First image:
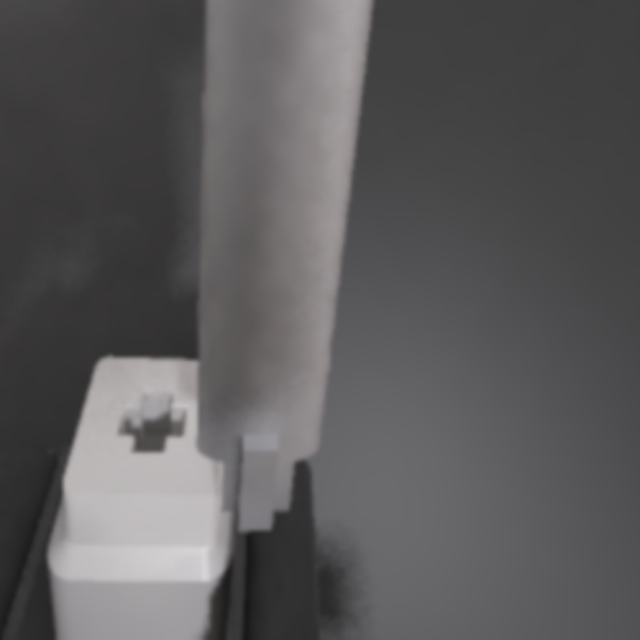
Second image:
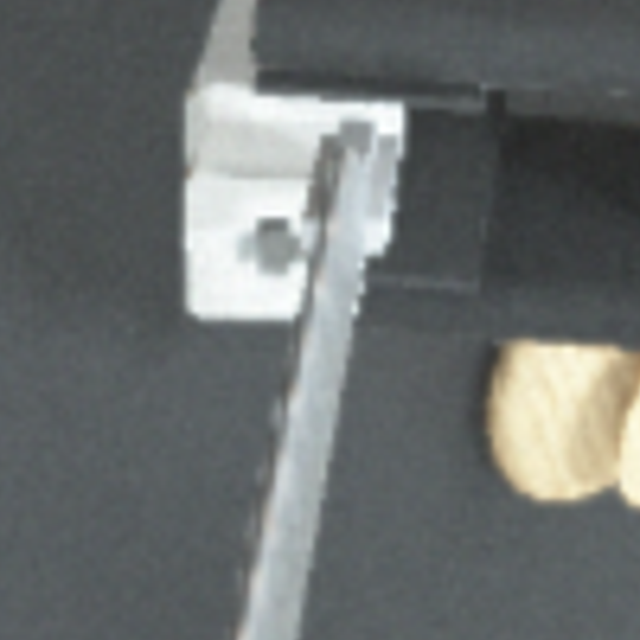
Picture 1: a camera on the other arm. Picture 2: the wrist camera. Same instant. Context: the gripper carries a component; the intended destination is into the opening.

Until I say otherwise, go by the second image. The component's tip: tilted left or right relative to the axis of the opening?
Right

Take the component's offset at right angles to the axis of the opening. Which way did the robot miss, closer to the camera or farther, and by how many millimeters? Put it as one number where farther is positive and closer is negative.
-9.2 mm

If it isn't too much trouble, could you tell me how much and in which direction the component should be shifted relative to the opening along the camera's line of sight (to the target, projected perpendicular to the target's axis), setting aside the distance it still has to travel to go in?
9.2 mm away from the camera

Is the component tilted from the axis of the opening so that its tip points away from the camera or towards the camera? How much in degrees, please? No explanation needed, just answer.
Towards, 1°

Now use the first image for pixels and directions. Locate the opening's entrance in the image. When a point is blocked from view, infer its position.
(153, 420)

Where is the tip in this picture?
(254, 496)

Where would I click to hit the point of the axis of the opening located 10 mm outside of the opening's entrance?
(153, 330)

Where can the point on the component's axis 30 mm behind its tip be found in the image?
(279, 148)

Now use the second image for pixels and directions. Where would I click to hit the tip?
(359, 148)

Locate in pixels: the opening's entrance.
(272, 249)

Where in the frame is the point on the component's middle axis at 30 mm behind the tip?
(280, 540)

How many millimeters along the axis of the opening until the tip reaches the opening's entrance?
0.2 mm

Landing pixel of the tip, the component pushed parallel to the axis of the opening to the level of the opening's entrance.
(360, 146)

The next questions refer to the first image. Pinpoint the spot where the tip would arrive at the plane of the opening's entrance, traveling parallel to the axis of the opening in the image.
(254, 498)
